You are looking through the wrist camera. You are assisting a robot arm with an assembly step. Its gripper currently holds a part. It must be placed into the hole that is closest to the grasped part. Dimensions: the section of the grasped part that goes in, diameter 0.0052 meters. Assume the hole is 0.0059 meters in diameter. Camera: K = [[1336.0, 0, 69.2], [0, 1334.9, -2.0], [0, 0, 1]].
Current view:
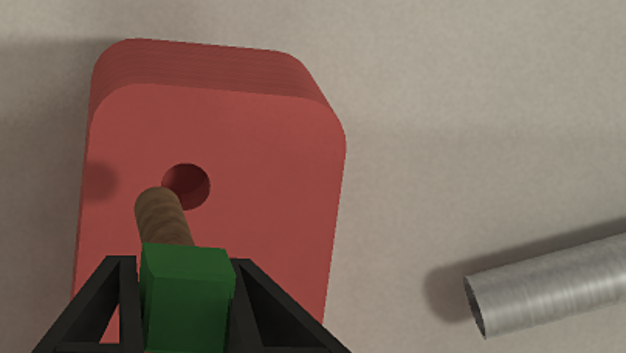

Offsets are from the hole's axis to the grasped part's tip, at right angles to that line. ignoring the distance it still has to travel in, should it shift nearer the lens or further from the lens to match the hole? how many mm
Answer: further from the lens, 1.3 mm
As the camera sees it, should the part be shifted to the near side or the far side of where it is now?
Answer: the far side
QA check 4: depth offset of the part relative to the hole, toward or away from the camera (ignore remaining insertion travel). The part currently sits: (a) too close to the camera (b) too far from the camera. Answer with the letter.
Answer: a
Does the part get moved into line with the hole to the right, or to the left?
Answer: right
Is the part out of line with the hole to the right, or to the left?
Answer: left
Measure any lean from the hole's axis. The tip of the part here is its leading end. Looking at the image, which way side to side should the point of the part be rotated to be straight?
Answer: Right
